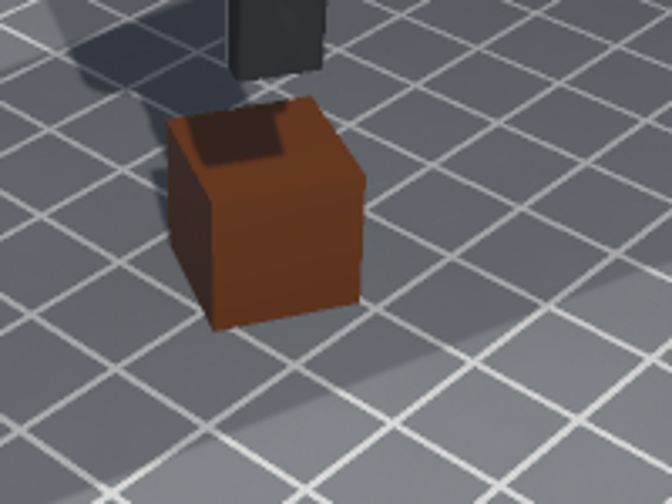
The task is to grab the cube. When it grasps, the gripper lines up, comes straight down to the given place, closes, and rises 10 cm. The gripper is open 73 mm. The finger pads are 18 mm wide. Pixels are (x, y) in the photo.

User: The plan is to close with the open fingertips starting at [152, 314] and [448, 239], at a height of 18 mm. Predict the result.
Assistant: It slips out as the fingers close.
